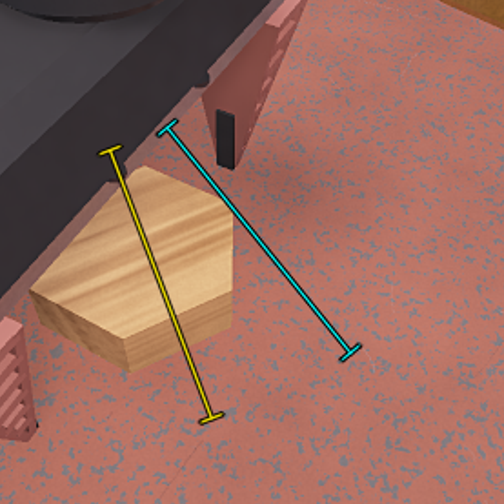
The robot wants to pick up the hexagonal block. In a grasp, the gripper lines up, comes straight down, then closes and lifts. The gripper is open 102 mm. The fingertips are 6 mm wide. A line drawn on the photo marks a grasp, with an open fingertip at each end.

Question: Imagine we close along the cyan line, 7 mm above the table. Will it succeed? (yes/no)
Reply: no
